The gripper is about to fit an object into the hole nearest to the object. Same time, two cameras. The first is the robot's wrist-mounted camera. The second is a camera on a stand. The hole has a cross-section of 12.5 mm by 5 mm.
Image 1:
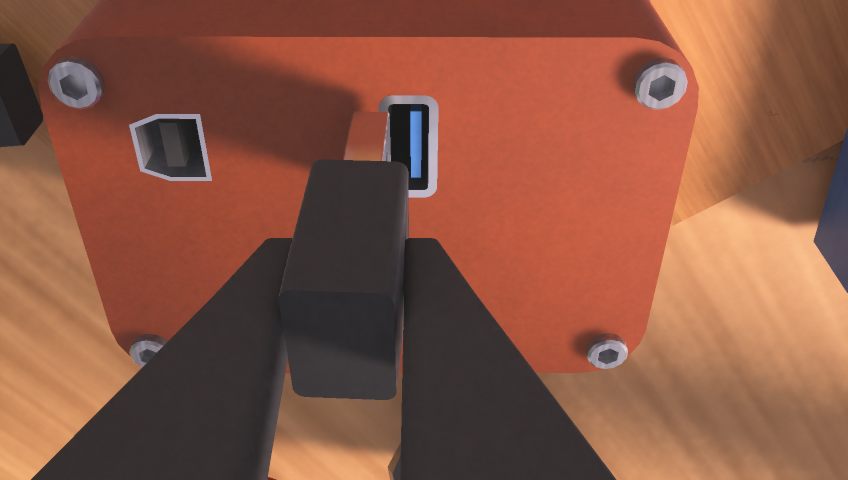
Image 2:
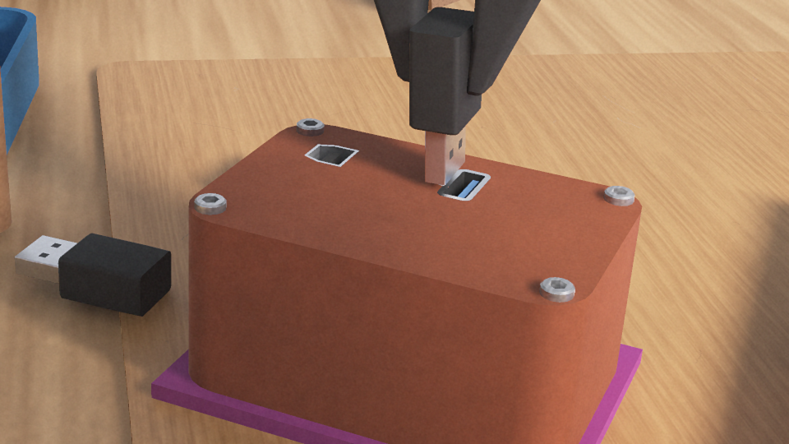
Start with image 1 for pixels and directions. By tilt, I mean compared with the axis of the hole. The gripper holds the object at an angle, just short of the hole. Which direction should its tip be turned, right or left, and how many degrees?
Left, 3 degrees
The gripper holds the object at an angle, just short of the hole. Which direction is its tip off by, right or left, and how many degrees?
Right, 3 degrees
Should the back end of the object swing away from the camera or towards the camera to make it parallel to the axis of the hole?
Towards
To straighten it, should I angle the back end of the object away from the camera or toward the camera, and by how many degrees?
Toward the camera, 4 degrees
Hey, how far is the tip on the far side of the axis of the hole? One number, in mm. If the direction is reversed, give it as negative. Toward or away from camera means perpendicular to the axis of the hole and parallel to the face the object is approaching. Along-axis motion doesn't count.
-0.1
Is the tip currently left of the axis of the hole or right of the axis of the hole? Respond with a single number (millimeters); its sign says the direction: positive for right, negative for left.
-4.5
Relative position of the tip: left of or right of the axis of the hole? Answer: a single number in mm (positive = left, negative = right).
4.5
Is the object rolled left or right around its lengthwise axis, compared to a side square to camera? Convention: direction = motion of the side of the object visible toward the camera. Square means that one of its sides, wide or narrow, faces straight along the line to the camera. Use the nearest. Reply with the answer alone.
Left
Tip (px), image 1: (372, 152)
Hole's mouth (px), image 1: (408, 148)
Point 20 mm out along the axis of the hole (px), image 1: (407, 244)
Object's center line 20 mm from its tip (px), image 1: (355, 259)
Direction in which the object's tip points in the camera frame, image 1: [0.04, -0.65, 0.76]
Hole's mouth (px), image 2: (464, 184)
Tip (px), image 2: (445, 172)
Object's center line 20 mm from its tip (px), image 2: (446, 81)
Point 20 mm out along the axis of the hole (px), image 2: (473, 92)
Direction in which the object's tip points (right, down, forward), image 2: [0.01, 0.88, 0.47]
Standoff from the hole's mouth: 1.6 mm
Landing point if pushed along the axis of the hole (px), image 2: (444, 179)
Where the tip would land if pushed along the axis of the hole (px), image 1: (373, 145)
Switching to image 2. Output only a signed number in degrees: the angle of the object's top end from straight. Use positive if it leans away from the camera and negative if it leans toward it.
-3
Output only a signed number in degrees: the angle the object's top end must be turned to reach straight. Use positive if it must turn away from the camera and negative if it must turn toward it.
3
